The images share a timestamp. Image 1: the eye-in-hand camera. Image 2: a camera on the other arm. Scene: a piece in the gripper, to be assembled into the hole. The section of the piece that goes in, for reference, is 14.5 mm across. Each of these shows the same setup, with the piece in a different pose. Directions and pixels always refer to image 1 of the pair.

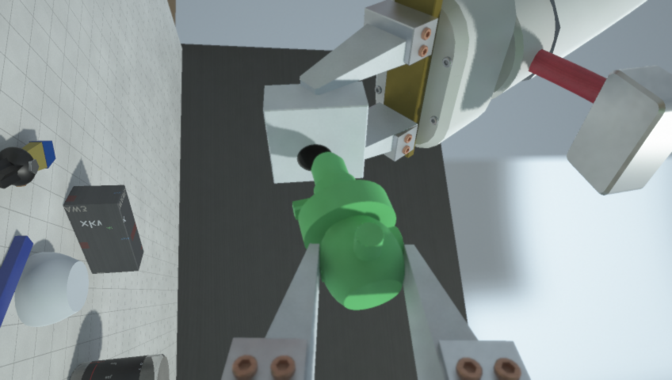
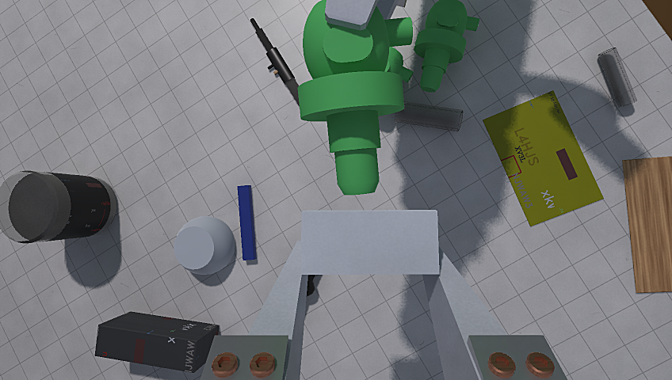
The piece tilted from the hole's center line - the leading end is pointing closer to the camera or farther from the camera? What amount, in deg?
closer, 6°
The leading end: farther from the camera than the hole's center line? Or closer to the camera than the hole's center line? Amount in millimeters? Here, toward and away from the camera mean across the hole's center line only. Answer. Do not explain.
closer, 3.6 mm
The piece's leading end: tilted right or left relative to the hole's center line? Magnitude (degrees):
left, 10°
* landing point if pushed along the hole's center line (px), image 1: [324, 151]

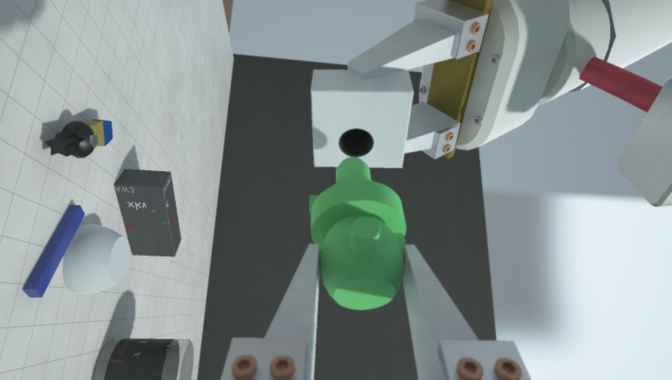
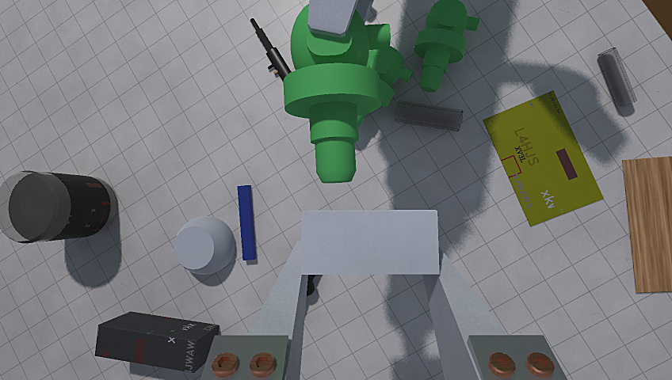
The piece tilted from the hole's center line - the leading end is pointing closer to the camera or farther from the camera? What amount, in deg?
closer, 3°
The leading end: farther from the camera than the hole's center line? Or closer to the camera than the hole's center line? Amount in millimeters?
farther, 3.9 mm
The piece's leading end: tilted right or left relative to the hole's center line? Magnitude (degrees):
left, 3°
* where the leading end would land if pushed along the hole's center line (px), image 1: [351, 150]

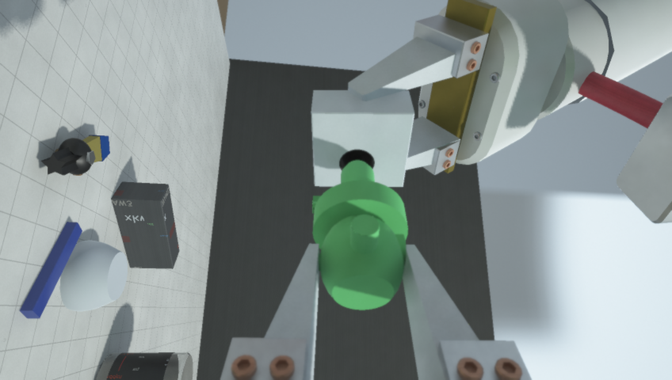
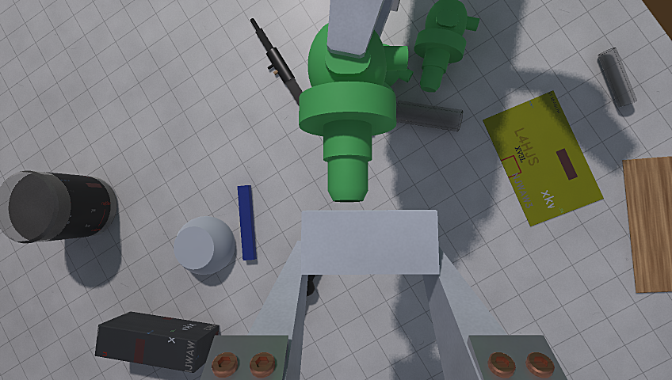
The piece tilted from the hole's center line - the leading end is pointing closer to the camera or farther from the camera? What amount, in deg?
0°
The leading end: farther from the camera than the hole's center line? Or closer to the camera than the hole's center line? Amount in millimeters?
0.0 mm
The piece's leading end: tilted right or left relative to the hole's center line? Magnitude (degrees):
0°
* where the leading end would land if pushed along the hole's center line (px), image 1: [356, 163]

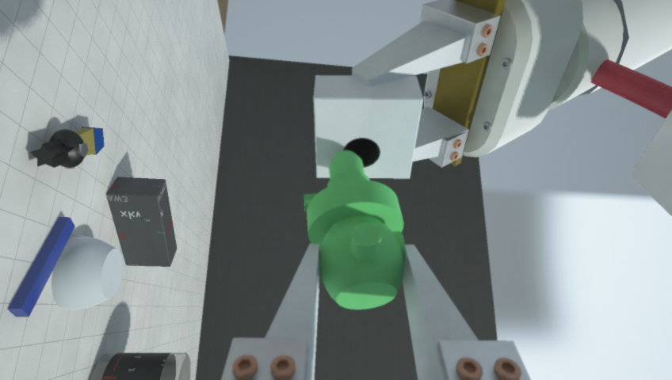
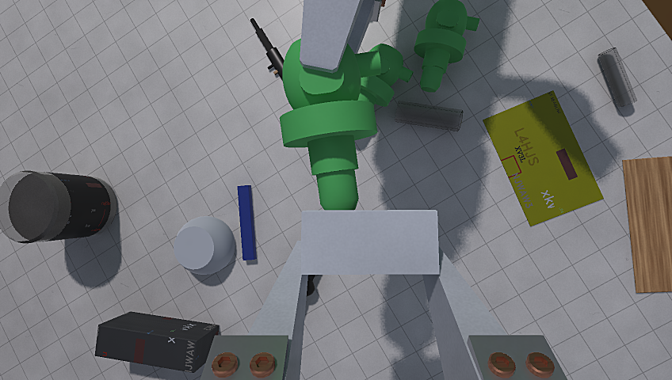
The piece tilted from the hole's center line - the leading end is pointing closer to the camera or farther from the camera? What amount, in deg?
closer, 8°
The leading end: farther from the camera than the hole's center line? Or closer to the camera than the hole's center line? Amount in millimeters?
farther, 2.1 mm
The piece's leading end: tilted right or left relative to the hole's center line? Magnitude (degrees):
left, 6°
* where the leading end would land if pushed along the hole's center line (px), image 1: [344, 157]

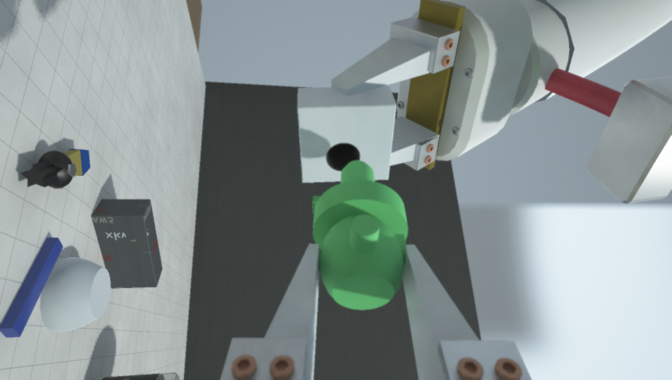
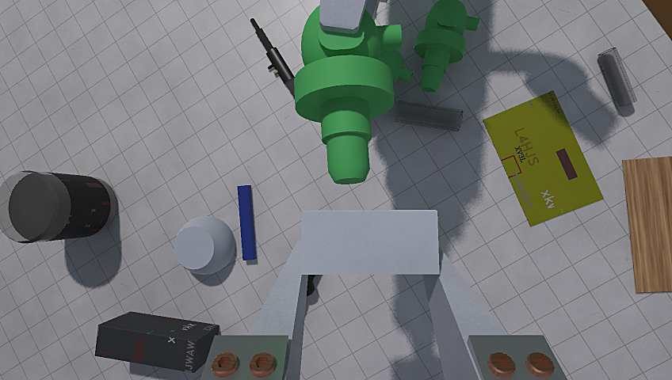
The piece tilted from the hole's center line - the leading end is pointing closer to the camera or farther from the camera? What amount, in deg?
closer, 3°
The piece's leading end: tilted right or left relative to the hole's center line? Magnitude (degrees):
right, 5°
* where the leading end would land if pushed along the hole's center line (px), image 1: [354, 156]

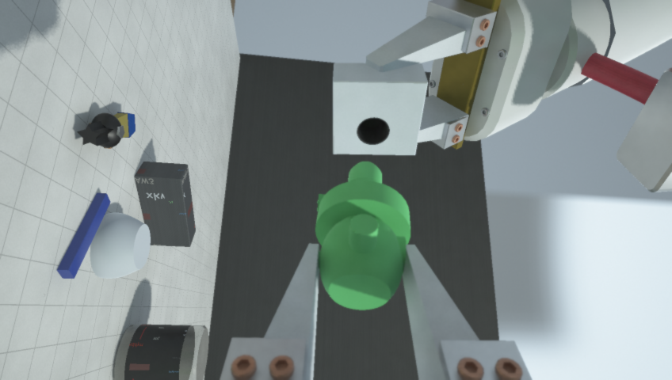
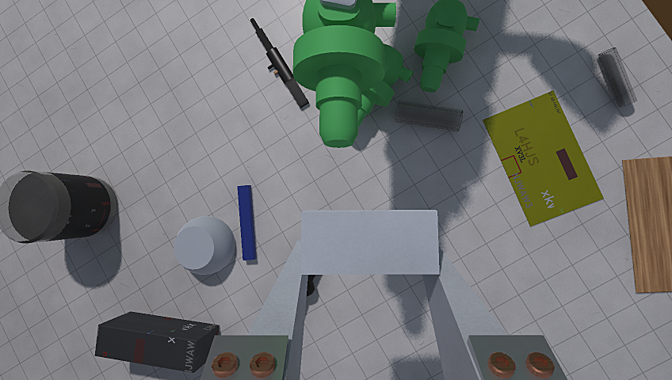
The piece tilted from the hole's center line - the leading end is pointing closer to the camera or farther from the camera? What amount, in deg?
farther, 1°
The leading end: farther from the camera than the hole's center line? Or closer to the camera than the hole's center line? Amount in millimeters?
farther, 2.7 mm
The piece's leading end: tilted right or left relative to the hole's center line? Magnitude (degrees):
right, 4°
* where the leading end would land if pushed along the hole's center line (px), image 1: [363, 137]
